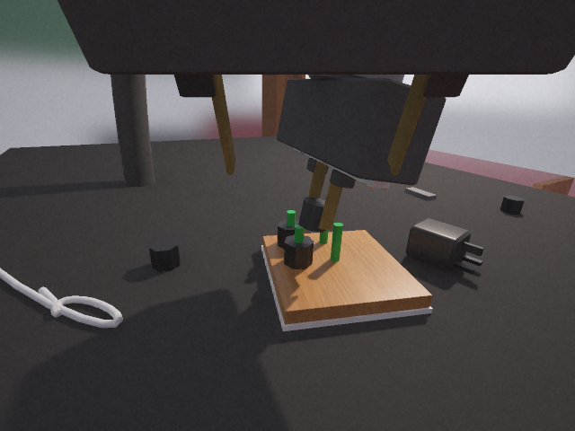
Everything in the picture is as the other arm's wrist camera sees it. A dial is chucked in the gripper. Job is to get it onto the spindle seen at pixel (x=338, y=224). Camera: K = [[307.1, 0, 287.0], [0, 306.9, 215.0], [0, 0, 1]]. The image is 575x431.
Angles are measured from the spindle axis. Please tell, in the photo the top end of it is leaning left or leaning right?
right
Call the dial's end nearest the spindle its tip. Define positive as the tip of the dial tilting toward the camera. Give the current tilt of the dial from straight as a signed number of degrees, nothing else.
4
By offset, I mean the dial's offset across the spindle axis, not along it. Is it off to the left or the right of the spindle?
left
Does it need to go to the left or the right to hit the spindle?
right
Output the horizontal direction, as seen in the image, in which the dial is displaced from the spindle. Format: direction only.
left
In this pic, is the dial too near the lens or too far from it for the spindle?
Too near
